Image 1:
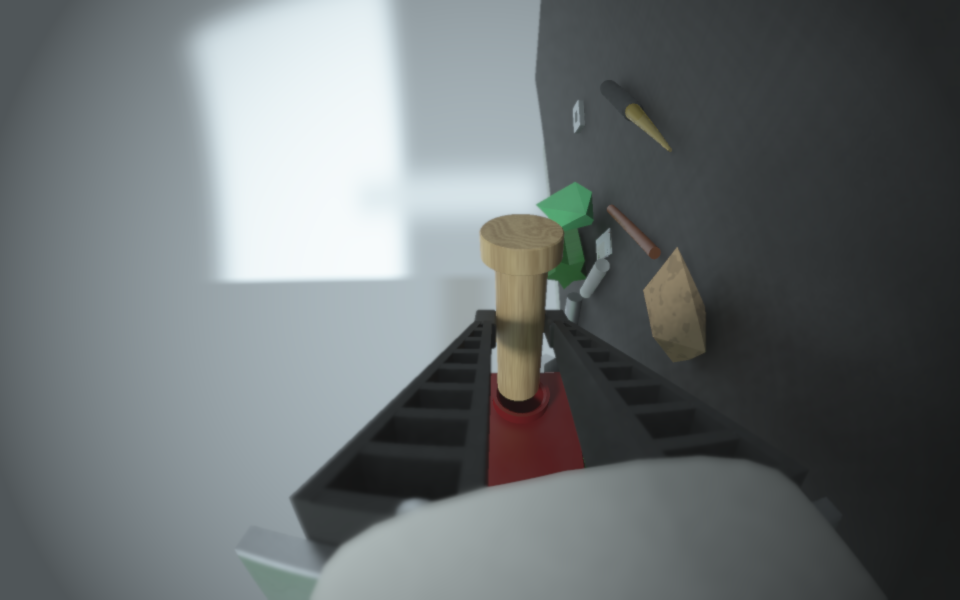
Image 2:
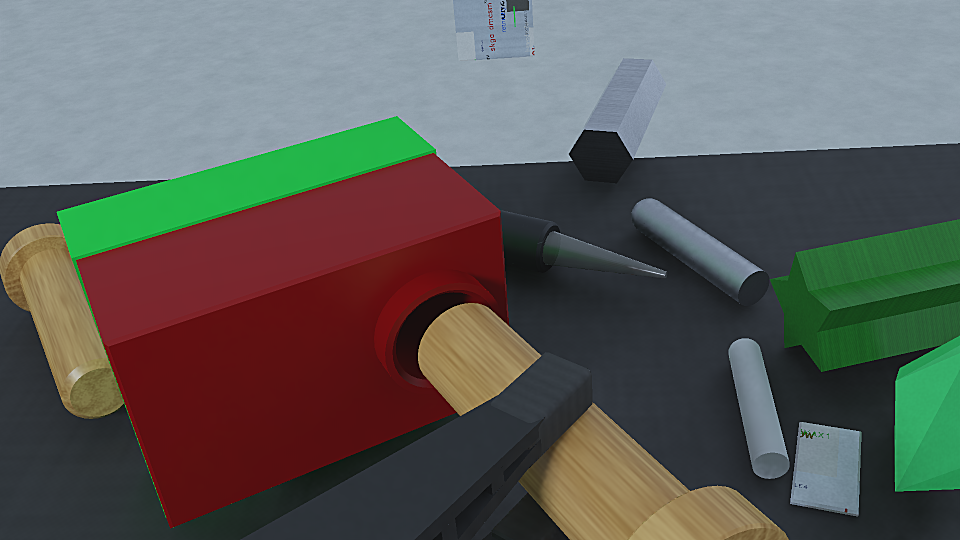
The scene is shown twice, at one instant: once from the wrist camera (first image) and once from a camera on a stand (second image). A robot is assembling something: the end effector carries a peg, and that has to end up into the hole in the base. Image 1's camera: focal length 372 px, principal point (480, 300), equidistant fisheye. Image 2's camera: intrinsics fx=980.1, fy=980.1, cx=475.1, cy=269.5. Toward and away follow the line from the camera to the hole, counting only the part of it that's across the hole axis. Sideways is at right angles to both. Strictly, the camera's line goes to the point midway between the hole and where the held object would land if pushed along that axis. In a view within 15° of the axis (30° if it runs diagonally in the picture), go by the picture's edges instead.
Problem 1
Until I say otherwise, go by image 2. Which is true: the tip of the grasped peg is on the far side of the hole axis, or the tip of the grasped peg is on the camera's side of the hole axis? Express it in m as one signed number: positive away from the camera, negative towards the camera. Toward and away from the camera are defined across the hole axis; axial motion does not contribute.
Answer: -0.0010

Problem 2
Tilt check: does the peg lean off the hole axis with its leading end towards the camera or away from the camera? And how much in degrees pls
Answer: 0°
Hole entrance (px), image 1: (521, 393)
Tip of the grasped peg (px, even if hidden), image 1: (518, 387)
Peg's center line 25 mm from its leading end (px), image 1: (519, 350)
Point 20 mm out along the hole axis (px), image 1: (523, 366)
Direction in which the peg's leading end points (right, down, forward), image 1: [0.05, 0.81, 0.59]
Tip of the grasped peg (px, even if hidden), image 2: (455, 340)
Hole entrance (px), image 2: (445, 339)
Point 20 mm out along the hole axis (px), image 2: (487, 390)
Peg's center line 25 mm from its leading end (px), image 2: (516, 401)
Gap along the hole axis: 0.0034 m
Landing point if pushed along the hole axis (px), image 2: (448, 332)
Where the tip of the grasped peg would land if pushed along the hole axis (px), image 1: (517, 391)

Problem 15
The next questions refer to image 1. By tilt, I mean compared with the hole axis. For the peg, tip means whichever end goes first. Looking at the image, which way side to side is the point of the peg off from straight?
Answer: Right
